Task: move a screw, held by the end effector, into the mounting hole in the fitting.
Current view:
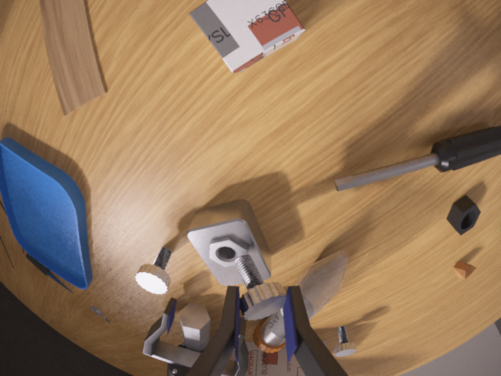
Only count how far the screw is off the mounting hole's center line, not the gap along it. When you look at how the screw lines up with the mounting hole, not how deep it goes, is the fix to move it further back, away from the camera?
Yes
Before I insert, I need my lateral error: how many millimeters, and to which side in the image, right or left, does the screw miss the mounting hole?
10 mm, right
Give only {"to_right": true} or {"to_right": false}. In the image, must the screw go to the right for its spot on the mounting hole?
{"to_right": false}
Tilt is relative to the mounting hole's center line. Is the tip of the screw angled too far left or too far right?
Too far left
